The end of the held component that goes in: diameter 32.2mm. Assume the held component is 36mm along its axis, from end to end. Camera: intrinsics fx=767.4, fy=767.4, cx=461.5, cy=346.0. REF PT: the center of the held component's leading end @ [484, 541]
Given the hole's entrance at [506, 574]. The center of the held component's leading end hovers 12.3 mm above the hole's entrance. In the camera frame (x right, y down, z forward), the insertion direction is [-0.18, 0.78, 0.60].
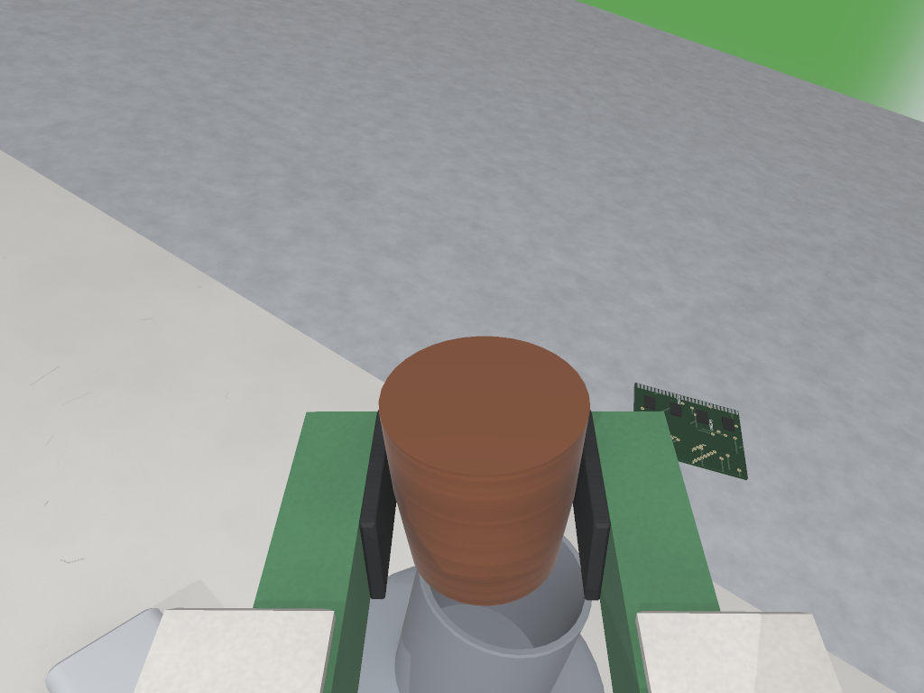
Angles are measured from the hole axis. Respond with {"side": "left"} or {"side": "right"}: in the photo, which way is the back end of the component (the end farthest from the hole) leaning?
{"side": "left"}

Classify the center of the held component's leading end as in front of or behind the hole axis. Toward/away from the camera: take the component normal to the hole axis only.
in front
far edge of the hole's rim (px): [525, 516]
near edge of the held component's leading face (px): [462, 602]
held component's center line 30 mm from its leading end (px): [484, 425]
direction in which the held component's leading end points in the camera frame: [0.02, 0.80, 0.60]
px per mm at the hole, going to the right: 5.0
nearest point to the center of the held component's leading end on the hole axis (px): [520, 536]
